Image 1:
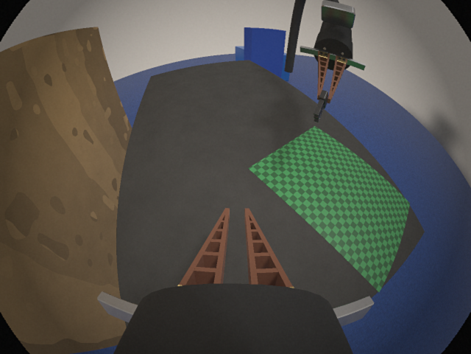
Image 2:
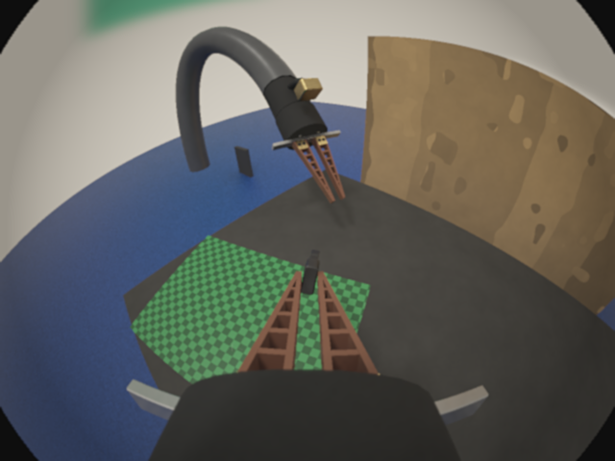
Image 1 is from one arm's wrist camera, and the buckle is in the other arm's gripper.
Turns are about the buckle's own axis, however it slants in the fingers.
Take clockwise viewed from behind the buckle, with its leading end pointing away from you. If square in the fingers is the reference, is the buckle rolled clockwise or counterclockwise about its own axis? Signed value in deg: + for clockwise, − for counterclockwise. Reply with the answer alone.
9
